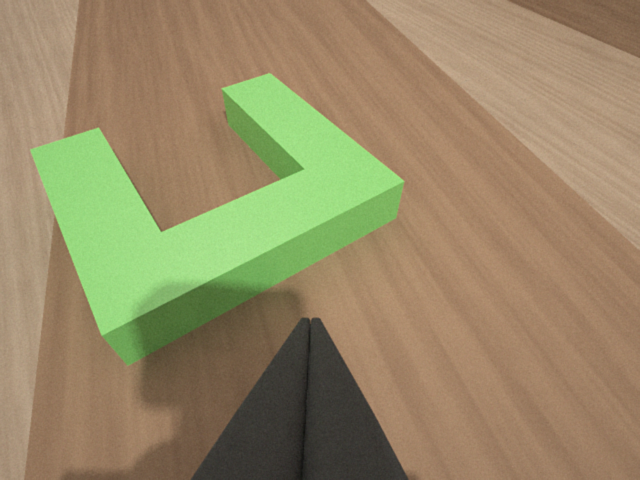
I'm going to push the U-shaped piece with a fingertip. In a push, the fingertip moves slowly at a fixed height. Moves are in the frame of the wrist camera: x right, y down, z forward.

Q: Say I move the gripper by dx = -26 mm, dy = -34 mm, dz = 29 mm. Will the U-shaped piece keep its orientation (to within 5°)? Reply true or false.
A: true

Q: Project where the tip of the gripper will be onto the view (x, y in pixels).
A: (244, 225)

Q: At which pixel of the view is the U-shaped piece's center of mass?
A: (224, 195)

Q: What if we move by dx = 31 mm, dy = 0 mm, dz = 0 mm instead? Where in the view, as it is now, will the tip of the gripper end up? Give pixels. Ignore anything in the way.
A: (408, 331)

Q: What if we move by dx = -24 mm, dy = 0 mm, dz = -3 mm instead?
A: (232, 334)

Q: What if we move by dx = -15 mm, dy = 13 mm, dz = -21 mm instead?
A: (252, 399)

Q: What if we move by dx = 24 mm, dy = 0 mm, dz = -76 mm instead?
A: (496, 473)

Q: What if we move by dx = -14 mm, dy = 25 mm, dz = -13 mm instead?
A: (257, 431)

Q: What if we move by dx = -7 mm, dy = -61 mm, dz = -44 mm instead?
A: (271, 77)
